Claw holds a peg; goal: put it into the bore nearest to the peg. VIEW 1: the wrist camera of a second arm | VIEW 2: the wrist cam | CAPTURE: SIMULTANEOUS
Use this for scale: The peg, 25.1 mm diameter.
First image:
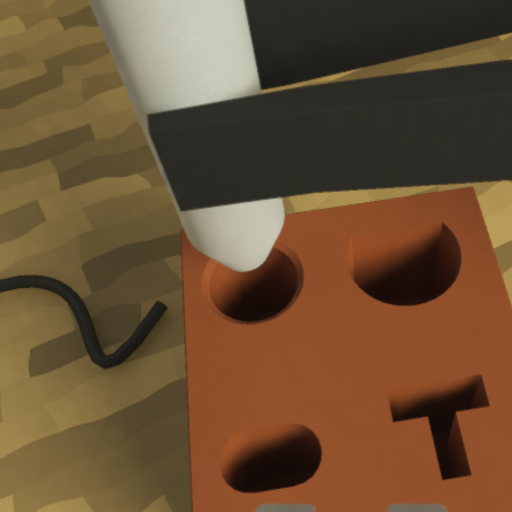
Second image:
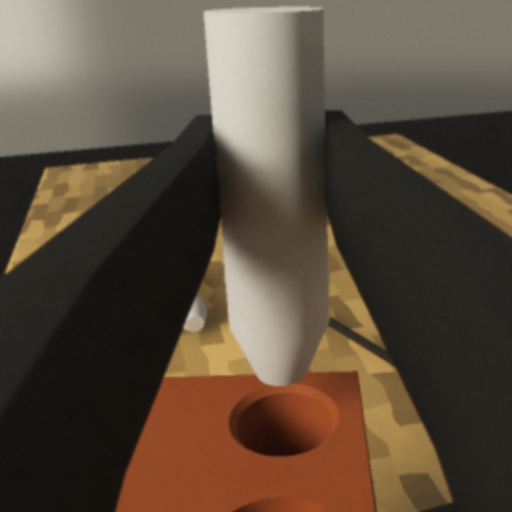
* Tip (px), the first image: [244, 250]
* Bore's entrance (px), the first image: [252, 278]
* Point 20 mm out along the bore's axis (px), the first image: [241, 239]
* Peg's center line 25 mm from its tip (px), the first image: [227, 193]
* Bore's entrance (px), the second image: [284, 417]
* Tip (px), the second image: [282, 370]
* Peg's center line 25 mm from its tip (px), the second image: [277, 283]
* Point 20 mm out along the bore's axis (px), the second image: [280, 352]
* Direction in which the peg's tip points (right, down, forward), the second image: [0.02, 0.94, 0.33]
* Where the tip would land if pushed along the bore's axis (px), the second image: [284, 417]
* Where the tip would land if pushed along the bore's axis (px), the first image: [252, 278]
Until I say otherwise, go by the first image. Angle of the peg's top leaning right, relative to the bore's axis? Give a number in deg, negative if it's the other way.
-0.1
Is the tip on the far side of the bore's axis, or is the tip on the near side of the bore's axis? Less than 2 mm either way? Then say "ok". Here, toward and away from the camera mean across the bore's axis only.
ok
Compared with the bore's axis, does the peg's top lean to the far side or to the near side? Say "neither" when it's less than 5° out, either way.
neither
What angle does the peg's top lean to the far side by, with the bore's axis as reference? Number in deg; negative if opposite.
0.0
